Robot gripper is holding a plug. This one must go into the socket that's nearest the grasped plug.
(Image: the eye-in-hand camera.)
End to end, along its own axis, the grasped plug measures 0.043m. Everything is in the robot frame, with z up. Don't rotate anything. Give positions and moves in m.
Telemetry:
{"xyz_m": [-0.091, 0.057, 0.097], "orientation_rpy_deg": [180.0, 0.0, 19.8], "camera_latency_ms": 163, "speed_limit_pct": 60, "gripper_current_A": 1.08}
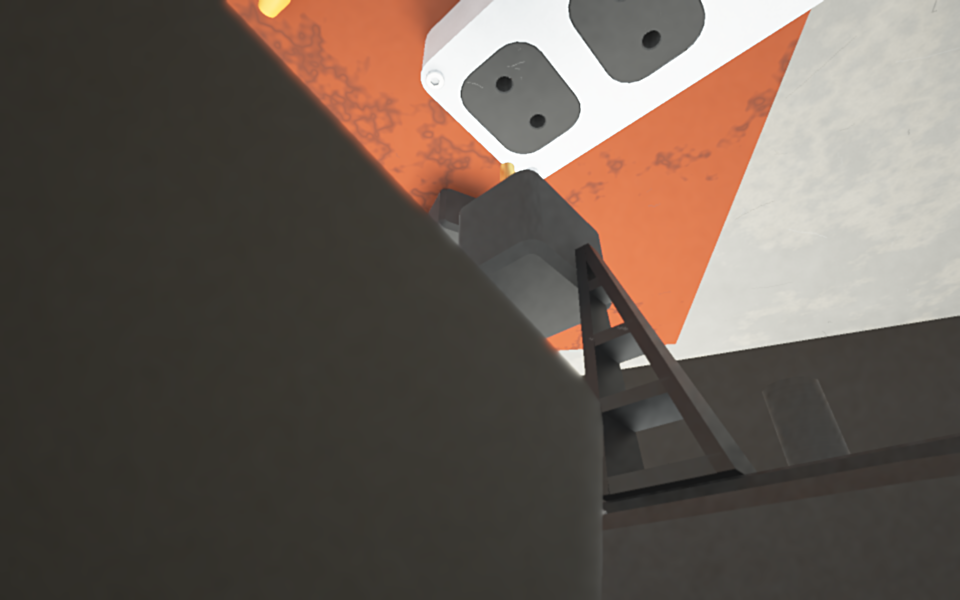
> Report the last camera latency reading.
163 ms

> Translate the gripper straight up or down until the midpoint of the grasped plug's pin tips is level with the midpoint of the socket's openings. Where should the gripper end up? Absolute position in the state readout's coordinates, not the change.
[-0.091, 0.057, 0.056]

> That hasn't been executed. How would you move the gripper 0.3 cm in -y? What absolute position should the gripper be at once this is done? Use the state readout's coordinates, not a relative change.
[-0.091, 0.054, 0.097]
